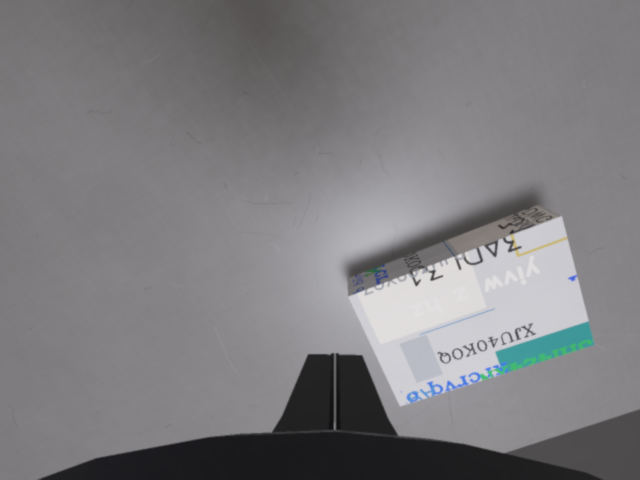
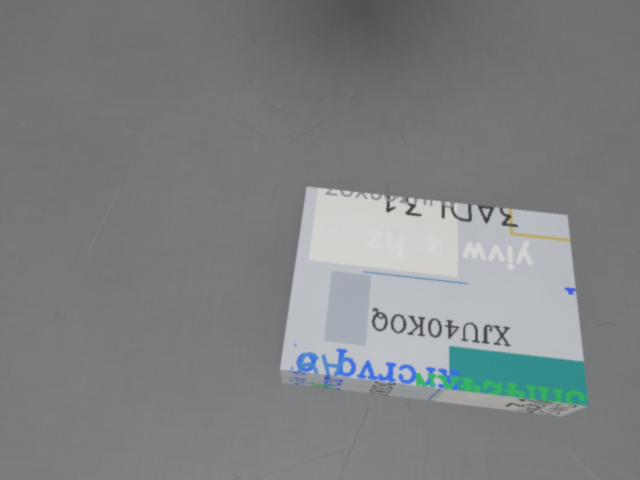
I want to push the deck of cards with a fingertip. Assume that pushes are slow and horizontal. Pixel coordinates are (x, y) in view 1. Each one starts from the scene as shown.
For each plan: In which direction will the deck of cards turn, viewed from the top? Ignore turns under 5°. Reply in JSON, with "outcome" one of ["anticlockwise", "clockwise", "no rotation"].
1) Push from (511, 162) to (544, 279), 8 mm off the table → {"outcome": "clockwise"}
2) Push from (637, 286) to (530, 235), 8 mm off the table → {"outcome": "anticlockwise"}
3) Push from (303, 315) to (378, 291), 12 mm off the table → {"outcome": "clockwise"}
